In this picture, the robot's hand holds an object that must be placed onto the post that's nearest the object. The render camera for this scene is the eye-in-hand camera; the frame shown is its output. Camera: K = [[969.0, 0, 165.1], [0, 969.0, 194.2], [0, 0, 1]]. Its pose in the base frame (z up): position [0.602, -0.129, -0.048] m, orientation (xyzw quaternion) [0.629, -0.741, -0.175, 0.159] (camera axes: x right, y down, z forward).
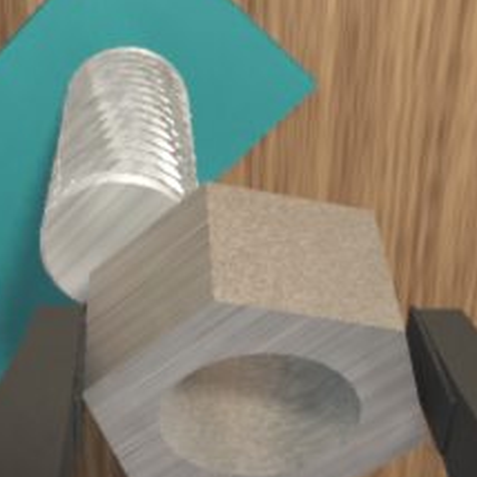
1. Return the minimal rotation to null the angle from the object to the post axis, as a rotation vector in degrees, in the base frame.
[2, 13, 0]
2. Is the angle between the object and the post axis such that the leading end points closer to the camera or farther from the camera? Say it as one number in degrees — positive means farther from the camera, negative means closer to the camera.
-14
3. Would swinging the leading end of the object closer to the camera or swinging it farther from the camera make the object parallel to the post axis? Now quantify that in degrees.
14° farther
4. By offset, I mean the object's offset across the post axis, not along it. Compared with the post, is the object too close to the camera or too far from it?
Too far
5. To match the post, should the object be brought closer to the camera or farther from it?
Closer
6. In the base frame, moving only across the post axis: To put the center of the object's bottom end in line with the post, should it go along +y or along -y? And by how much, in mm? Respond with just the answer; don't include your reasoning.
17 mm +y
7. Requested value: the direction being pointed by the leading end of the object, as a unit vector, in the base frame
[0.23, -0.04, -0.97]
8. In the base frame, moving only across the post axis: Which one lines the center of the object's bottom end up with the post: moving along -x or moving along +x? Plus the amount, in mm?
7 mm +x
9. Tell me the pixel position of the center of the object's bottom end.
(246, 296)
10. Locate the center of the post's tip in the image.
(120, 249)
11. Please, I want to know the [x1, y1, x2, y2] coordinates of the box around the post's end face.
[44, 181, 196, 312]
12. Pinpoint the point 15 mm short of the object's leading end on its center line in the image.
(255, 383)
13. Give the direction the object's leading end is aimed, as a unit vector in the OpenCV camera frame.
[-0.01, -0.65, 0.76]
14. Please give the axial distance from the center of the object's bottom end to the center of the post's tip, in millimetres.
6
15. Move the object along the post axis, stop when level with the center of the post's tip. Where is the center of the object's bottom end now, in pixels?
(243, 273)
